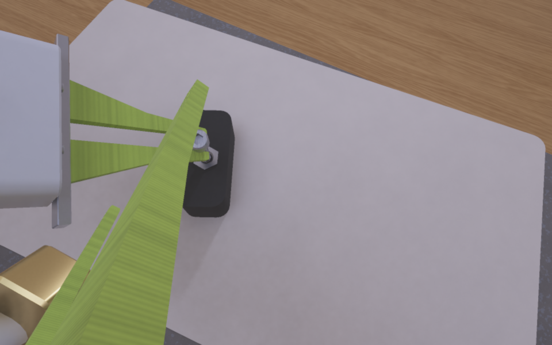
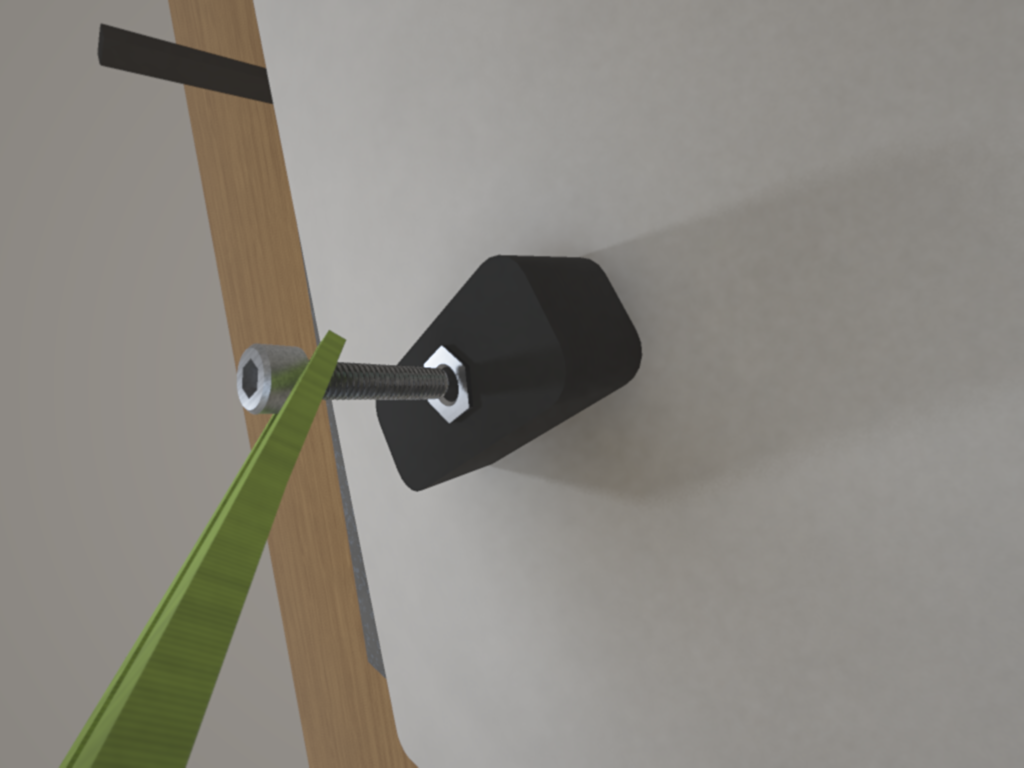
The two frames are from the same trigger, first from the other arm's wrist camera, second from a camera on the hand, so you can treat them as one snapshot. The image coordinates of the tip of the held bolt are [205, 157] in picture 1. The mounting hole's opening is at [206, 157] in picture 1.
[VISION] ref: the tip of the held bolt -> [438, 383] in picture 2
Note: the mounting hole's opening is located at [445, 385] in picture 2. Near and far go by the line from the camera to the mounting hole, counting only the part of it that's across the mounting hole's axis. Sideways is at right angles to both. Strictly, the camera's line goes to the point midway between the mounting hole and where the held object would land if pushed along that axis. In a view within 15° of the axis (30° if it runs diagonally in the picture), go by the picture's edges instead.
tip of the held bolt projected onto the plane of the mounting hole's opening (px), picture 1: [206, 159]
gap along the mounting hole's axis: 3.7 mm
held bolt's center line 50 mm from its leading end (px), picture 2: [272, 379]
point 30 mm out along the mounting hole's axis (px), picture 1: [199, 141]

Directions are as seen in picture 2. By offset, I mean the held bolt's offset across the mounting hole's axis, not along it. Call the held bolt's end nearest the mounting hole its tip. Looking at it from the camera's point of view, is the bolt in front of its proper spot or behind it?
front

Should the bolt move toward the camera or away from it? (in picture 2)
away

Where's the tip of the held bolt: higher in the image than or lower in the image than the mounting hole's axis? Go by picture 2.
higher

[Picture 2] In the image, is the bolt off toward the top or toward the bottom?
Top
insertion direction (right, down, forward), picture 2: [0.72, -0.16, 0.68]

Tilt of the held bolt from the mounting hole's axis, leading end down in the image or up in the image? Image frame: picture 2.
down

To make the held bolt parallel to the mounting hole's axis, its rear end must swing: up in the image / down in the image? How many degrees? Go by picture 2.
down, 9°

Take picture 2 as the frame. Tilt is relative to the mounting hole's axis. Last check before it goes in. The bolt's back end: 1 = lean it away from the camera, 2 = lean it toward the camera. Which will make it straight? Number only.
1

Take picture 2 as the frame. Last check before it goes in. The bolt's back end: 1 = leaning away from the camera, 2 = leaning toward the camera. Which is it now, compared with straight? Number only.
2
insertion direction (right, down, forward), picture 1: [-0.02, 0.40, 0.92]
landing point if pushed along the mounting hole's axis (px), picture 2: [447, 381]
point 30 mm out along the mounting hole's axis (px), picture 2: [356, 403]
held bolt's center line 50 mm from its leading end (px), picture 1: [198, 140]
